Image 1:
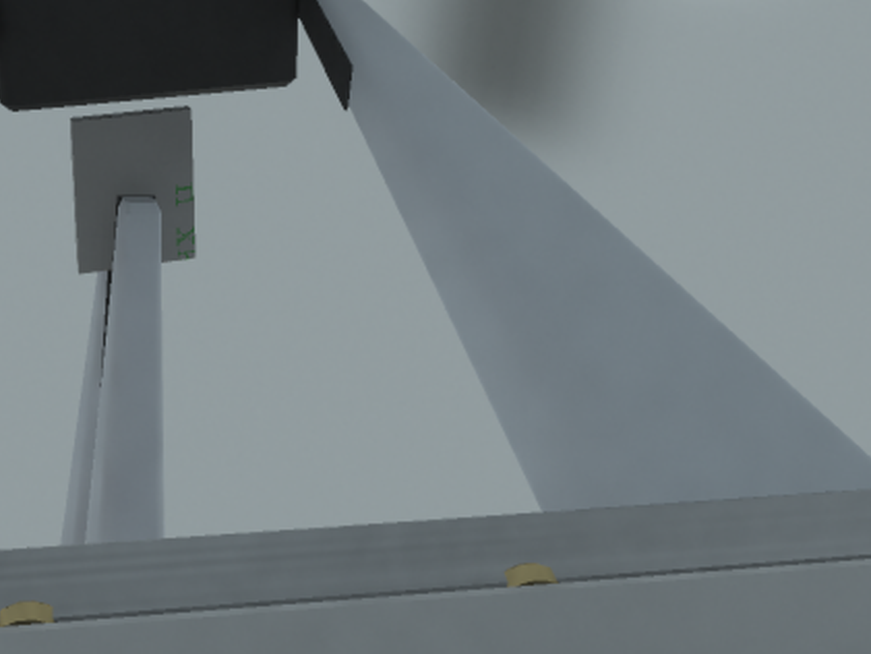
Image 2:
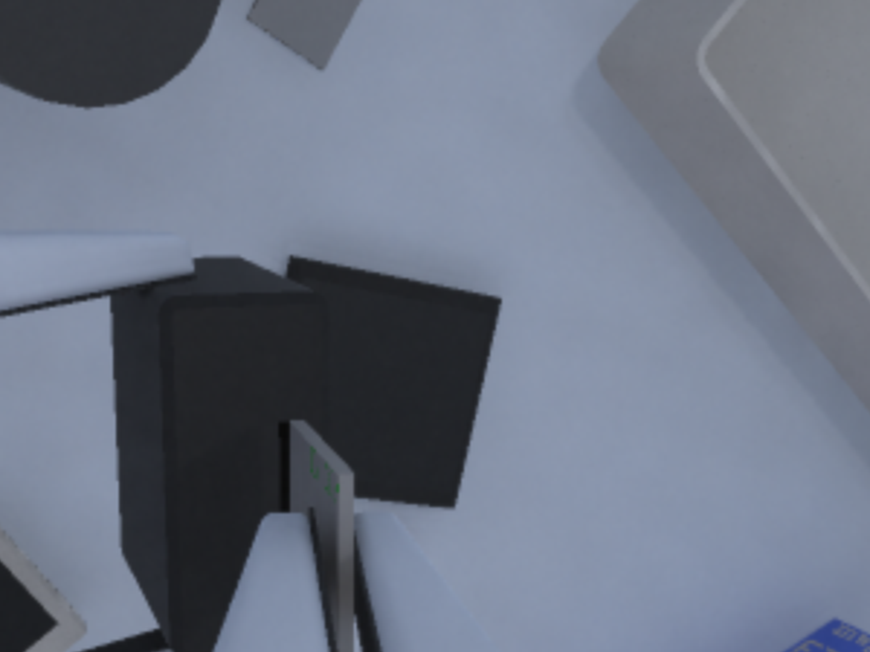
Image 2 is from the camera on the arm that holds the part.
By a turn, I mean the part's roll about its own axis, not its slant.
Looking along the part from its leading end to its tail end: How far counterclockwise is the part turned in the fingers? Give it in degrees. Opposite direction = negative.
-1
